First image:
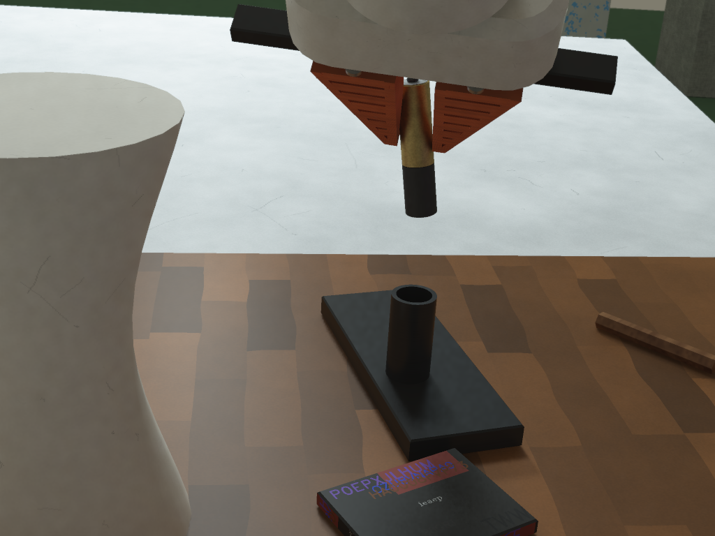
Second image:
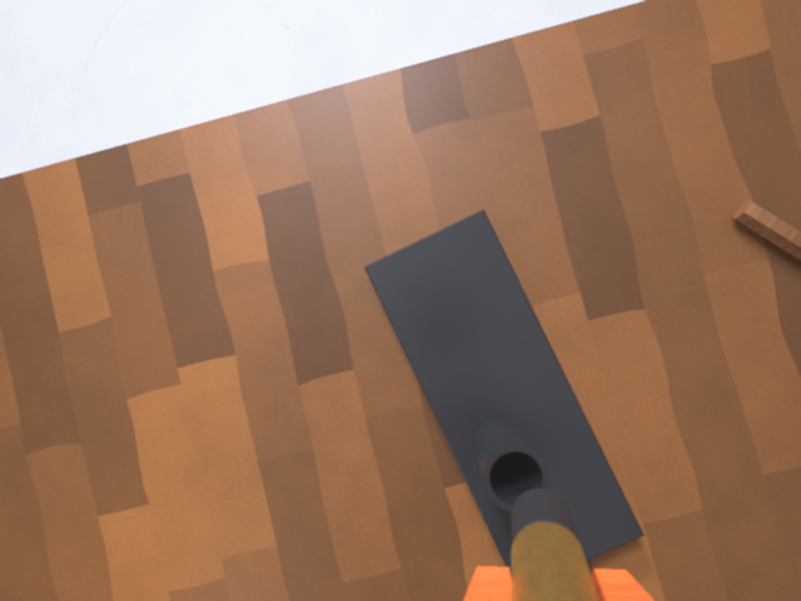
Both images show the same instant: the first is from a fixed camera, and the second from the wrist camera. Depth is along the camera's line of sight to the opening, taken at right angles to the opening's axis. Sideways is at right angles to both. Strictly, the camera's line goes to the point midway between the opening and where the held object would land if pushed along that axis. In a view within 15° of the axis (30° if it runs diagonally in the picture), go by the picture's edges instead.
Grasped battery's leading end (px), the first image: (421, 212)
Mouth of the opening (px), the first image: (414, 294)
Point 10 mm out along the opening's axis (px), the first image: (416, 267)
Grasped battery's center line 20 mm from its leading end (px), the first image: (417, 154)
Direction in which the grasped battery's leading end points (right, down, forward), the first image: [0.08, 0.92, 0.38]
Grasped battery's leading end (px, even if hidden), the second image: (540, 517)
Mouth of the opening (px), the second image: (516, 478)
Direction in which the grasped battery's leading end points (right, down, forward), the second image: [0.20, 0.05, 0.98]
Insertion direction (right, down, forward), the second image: [0.06, 0.03, 1.00]
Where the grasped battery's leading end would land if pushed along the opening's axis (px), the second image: (515, 470)
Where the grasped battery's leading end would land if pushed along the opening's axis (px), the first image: (414, 292)
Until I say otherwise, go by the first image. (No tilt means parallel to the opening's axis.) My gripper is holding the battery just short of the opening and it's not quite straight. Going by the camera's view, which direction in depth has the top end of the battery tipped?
Away from the camera
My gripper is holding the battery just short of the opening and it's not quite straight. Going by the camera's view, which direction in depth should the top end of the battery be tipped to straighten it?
Toward the camera
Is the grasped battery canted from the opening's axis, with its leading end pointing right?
Yes
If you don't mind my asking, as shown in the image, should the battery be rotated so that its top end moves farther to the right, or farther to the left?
Its top end should move 8° farther to the right.
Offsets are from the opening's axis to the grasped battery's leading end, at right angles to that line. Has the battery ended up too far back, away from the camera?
Yes
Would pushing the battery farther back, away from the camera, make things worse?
Yes
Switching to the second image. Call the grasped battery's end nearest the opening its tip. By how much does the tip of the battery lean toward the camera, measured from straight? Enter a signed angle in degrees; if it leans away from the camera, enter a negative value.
-5°
